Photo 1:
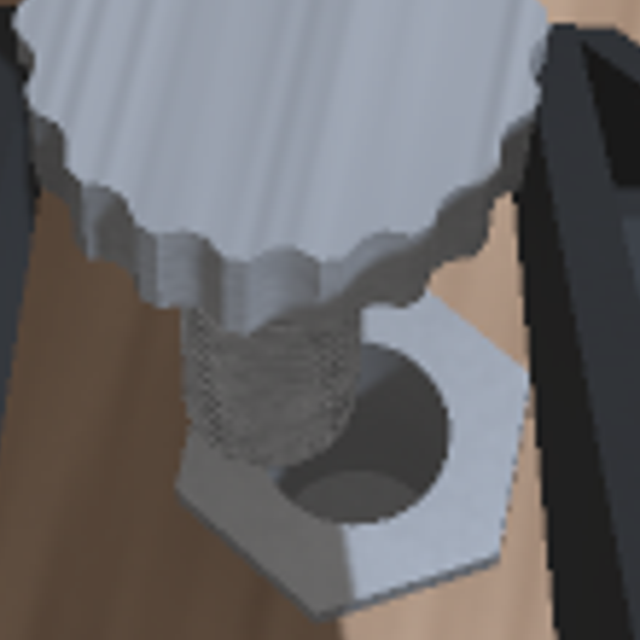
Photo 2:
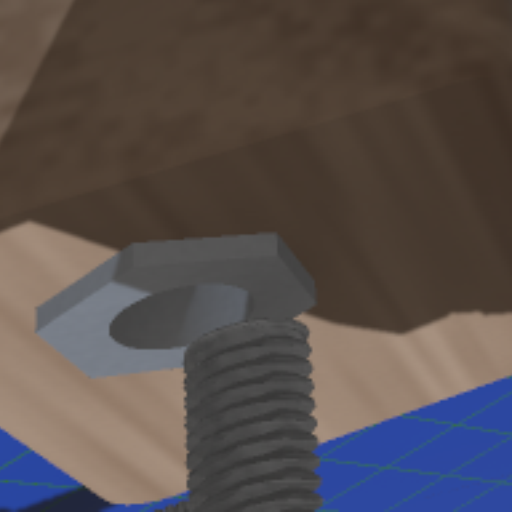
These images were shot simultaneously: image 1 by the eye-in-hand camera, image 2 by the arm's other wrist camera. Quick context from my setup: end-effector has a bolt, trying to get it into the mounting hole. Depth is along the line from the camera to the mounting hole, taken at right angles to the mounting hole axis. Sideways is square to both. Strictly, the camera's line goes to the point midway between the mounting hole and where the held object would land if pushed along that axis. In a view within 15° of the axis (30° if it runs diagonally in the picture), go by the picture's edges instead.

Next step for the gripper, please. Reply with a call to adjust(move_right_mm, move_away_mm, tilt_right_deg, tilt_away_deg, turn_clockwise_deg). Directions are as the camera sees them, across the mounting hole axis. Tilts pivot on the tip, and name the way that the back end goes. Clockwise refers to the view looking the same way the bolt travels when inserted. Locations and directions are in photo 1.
adjust(3.7, -1.2, -3, -3, 0)
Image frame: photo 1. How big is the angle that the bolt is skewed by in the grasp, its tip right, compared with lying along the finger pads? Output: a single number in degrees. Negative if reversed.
0
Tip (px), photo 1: (270, 389)
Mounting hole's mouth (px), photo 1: (354, 431)
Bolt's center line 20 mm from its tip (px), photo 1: (276, 195)
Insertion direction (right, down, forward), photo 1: [0.04, 0.47, 0.88]
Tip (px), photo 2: (247, 341)
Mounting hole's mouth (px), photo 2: (183, 317)
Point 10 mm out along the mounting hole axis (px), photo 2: (189, 458)
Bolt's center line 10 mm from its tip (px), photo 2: (255, 488)
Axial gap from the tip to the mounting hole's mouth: 3.2 mm
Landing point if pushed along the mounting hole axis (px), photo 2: (244, 298)
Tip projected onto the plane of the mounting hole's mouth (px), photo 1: (272, 411)
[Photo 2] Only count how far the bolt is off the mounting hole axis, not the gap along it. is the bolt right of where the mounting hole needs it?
yes
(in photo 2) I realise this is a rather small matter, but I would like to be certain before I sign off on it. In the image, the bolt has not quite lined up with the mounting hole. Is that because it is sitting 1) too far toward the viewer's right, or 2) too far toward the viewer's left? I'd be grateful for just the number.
1
